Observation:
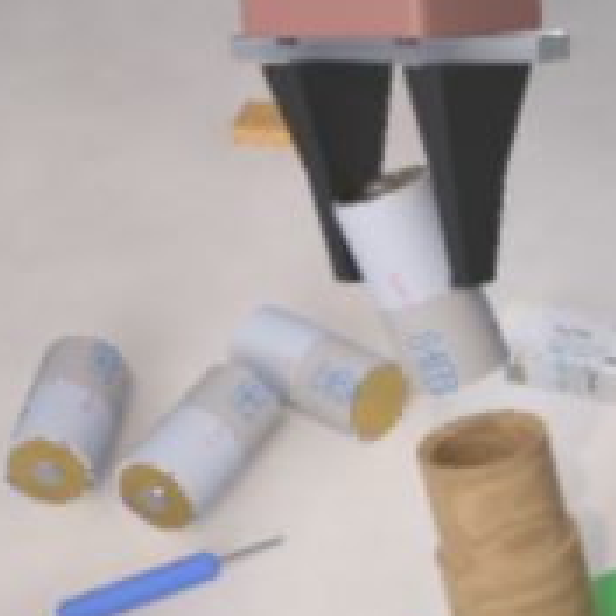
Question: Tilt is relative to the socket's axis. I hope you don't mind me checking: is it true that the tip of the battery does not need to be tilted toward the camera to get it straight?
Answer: Yes

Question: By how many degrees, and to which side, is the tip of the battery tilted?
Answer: 9° to the right

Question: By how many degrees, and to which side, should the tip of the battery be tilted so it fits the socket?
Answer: 9° to the left

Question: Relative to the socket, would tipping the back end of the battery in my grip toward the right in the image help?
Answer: Yes
